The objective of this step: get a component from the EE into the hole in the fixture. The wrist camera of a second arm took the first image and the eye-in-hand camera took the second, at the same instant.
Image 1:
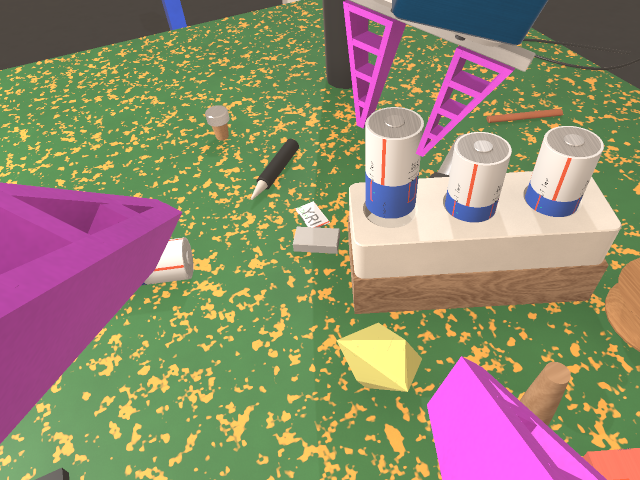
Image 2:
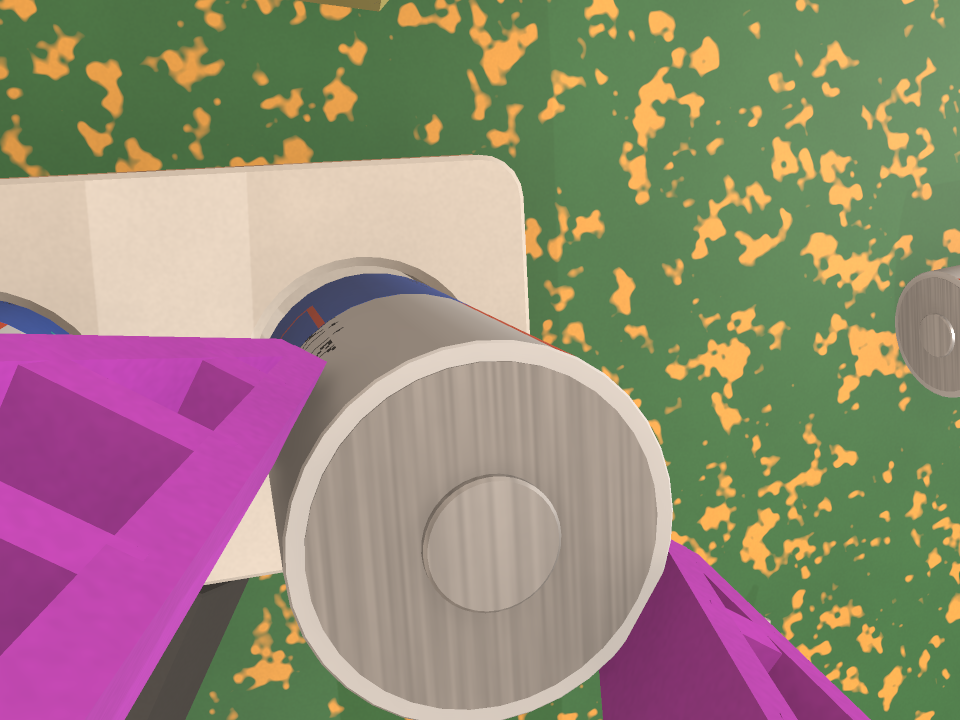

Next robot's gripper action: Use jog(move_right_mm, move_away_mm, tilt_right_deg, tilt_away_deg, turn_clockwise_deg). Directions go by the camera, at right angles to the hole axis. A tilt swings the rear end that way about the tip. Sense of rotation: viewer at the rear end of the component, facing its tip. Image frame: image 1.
jog(0.2, -0.1, 0, 0, 0)
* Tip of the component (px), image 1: (390, 201)
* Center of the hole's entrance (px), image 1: (390, 208)
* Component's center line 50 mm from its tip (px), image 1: (393, 138)
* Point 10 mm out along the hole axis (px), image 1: (390, 197)
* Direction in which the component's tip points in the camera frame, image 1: [0.06, 0.68, 0.73]
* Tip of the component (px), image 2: (374, 386)
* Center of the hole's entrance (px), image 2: (367, 378)
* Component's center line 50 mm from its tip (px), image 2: (457, 497)
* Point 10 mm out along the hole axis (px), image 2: (377, 391)
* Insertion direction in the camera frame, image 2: [-0.27, -0.18, 0.95]
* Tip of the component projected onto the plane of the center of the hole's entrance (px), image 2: (368, 378)
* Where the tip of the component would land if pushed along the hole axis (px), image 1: (389, 208)

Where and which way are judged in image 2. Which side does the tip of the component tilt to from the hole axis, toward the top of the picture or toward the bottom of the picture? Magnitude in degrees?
0°

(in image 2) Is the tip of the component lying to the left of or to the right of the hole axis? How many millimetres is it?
Right, 0.2 mm
